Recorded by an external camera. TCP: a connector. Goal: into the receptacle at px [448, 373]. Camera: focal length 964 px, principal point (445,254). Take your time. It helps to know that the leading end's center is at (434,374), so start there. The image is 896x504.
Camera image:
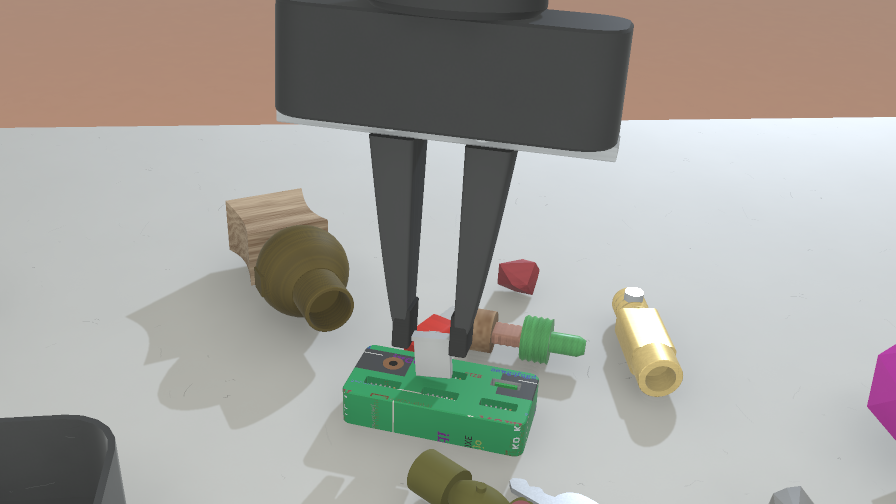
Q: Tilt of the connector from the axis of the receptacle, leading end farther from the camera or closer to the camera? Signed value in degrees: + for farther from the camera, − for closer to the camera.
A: -3
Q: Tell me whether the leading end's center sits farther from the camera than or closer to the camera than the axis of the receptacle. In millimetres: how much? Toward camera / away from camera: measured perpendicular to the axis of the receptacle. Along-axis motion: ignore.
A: 3.6 mm closer
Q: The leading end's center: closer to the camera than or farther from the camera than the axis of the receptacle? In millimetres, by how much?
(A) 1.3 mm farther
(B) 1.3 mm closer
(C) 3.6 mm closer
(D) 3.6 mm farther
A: C
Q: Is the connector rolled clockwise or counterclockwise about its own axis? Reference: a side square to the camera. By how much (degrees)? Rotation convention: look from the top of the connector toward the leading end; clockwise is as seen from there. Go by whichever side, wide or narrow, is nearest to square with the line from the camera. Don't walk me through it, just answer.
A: 15° clockwise
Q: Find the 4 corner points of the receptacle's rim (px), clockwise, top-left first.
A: (432,367), (467,373), (465,380), (429,373)
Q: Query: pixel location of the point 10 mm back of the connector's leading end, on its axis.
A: (433,354)
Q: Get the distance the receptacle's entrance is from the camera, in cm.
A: 41.2 cm
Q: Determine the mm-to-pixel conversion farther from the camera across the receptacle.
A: 1.4
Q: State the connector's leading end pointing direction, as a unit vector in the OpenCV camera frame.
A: [0.04, 0.90, 0.44]
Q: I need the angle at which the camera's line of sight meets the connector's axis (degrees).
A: 57
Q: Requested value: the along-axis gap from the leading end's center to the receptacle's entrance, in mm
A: 1.9
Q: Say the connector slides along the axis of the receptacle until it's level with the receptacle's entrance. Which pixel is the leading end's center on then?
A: (434,378)
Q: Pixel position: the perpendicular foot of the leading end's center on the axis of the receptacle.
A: (449,370)
